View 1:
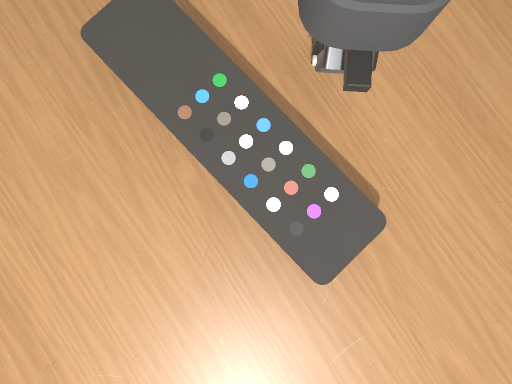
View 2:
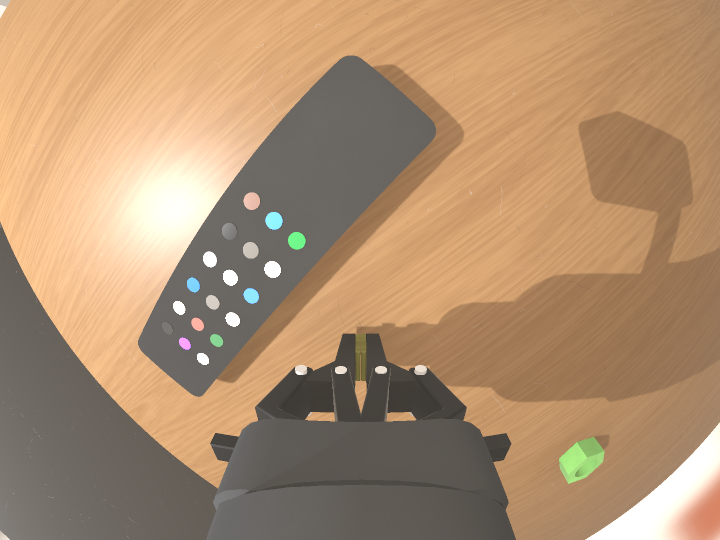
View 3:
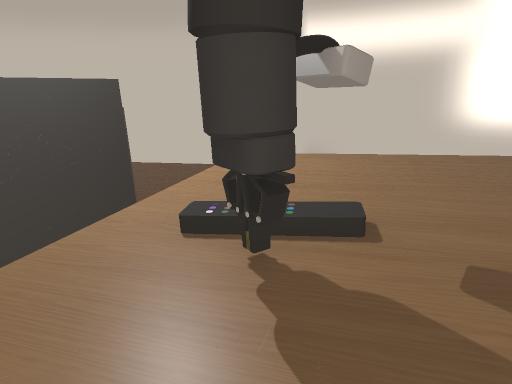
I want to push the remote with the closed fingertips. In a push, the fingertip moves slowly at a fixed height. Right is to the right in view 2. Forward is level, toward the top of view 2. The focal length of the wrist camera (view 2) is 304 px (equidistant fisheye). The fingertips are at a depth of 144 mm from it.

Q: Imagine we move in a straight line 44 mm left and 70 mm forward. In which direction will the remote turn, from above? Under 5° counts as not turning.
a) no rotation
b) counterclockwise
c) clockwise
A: b

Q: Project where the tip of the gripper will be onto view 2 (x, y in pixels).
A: [257, 201]

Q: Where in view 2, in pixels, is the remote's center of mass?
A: [252, 251]
